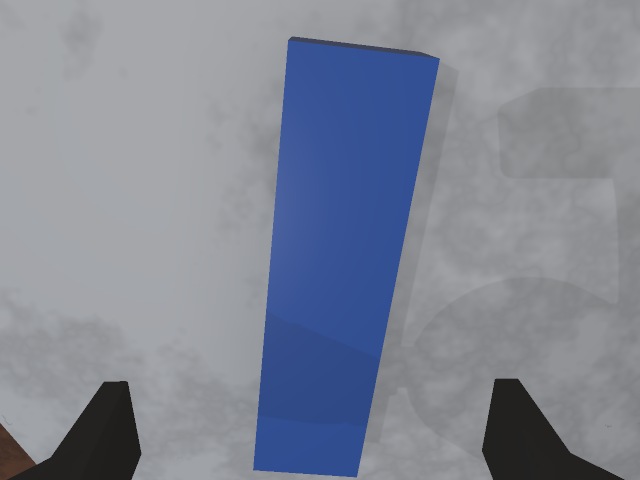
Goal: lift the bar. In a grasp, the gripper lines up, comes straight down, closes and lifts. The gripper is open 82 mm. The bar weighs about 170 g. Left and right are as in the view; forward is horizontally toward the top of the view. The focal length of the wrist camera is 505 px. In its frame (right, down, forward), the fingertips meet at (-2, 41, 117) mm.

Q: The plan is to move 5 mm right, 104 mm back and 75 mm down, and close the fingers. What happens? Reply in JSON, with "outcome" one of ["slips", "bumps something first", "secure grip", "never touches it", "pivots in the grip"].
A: {"outcome": "never touches it"}

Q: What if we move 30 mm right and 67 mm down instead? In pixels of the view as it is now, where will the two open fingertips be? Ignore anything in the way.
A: (280, 279) and (511, 278)

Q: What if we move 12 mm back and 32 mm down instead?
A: (175, 370) and (448, 369)

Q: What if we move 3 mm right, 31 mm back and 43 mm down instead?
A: (198, 395) and (442, 393)

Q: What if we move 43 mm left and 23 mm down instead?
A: (1, 358) and (303, 356)

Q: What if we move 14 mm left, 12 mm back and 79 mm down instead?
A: (169, 292) and (383, 291)

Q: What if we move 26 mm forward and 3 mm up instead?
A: (112, 334) and (508, 332)
